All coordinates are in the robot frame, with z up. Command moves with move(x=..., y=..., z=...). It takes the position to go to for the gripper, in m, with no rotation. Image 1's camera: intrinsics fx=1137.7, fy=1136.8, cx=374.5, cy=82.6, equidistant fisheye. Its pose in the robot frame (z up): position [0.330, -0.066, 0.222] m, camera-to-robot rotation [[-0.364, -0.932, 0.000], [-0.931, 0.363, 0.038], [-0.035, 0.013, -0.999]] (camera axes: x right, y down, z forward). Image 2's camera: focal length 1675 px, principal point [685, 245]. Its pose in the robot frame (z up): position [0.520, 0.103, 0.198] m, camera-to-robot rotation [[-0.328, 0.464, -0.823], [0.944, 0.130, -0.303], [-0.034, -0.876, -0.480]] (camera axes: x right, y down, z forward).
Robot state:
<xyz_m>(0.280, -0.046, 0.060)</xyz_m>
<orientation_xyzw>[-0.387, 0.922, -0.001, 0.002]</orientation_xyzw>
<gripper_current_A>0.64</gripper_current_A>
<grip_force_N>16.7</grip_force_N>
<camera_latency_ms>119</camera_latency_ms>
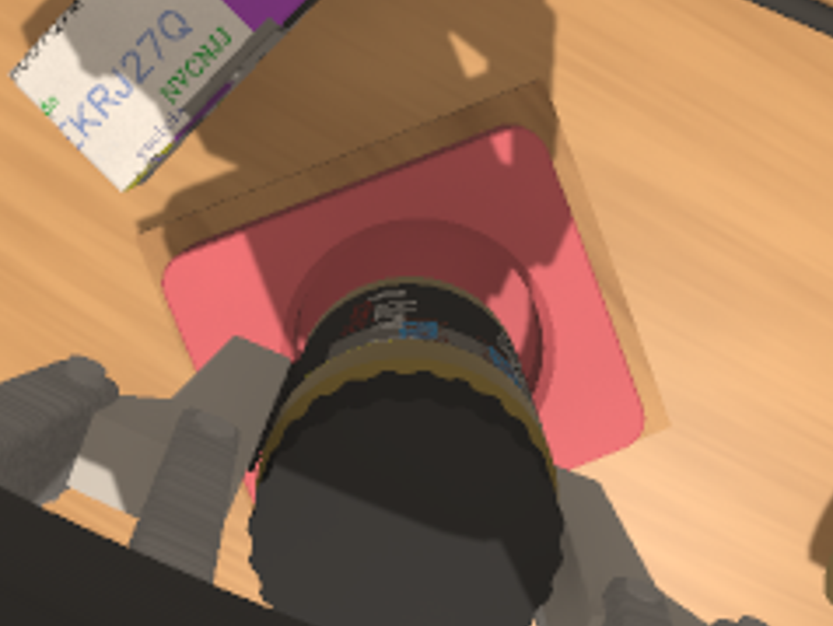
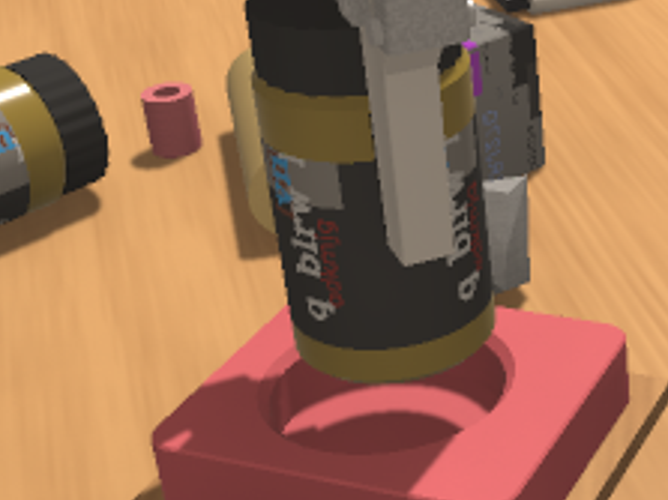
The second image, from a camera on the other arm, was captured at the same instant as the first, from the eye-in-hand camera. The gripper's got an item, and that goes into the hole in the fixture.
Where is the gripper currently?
(0.280, -0.046, 0.060)
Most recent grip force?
16.7 N
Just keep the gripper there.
move(x=0.280, y=-0.046, z=0.060)
